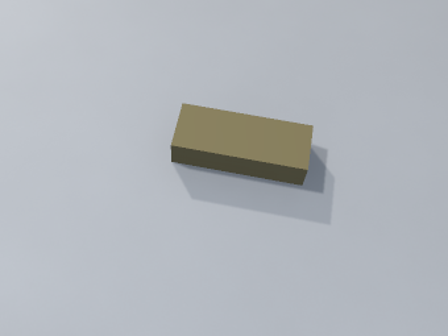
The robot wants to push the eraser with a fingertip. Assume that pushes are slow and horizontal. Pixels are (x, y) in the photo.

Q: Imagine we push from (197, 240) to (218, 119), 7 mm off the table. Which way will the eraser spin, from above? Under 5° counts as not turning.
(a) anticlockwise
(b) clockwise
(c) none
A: b
